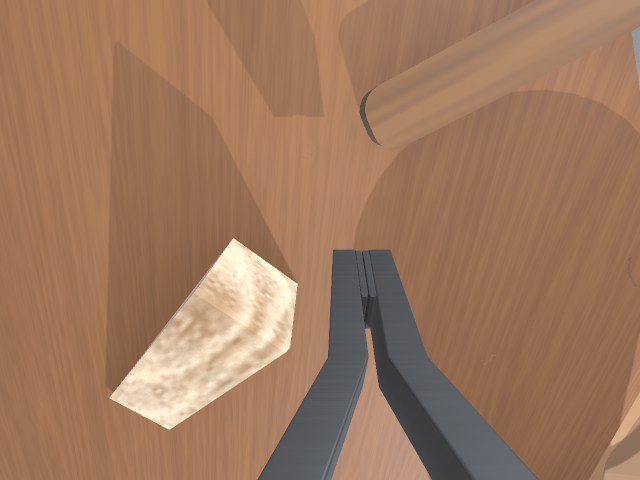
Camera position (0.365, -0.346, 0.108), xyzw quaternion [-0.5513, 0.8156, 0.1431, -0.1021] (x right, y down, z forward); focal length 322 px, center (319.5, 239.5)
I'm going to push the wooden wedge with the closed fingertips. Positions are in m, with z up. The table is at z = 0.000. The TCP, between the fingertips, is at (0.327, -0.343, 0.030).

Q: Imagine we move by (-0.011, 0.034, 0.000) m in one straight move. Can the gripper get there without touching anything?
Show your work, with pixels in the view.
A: Path of the gripper's tip: (359, 267) to (262, 339)
Height above the table: 0.030 m to 0.030 m
After 0.016 m, a finger hits the wooden wedge at (284, 344).
Answer: No.

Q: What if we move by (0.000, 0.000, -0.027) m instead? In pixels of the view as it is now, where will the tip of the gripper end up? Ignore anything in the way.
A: (350, 234)

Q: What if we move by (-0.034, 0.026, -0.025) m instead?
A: (316, 336)
